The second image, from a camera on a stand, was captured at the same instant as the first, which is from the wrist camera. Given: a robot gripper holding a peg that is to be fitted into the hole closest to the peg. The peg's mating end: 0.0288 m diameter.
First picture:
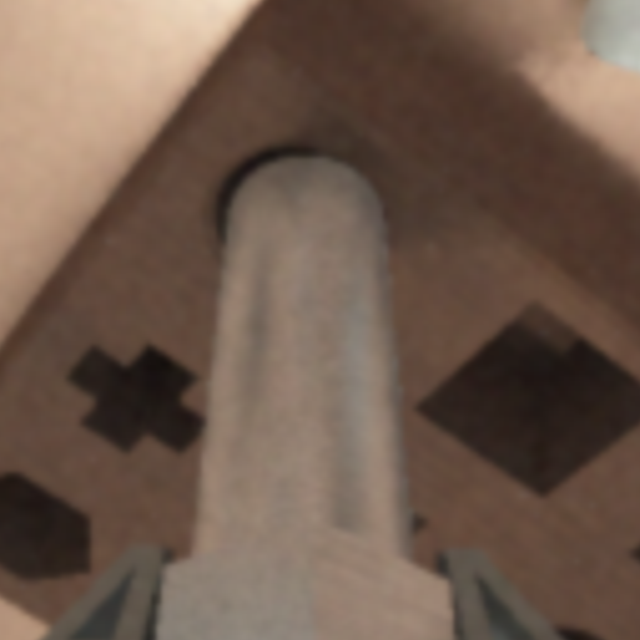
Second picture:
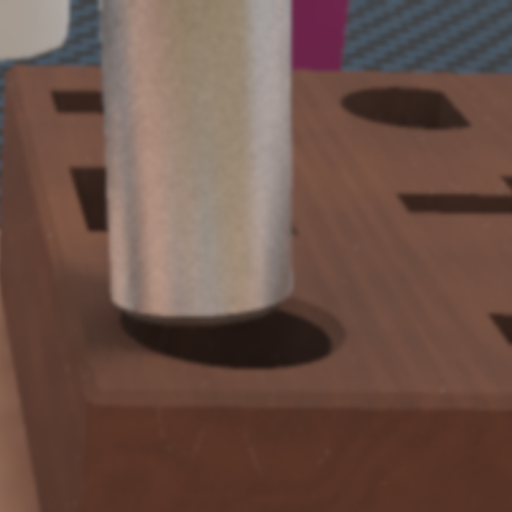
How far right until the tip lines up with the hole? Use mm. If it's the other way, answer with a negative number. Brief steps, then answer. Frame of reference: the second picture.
Tip at (201, 304), hole at (232, 325)
Gap along the axis ≈ 3.7 mm
Pushed straight in, it lands at (199, 326)
Its miss has a component of 32.7 px left
Scale that way ≈ 6.22 px/mm
Offset = 32.7 / 6.22 = 5.3 mm
Final answer: 5.3
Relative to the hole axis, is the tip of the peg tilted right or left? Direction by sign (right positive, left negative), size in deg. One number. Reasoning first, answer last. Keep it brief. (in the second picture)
Tip at (201, 304)
30 mm back along its center line: (197, 116)
If it were straight, that would be at (218, 121)
The difference has a component of 22.2 px left
At about 6.48 px/mm, that's 22.2 / 6.48 = 3.4 mm
Its back end leans asin(3.4 / 30) = 7° that way, so its tip points right
Final answer: 7
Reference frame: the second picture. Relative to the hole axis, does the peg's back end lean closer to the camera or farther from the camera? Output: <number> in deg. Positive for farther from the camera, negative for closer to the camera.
6
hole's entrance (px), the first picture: (294, 228)
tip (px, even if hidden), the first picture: (306, 219)
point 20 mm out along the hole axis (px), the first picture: (275, 288)
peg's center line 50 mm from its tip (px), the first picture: (304, 392)
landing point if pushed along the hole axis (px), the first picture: (309, 209)
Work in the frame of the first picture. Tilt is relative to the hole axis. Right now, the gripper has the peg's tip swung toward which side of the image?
Left
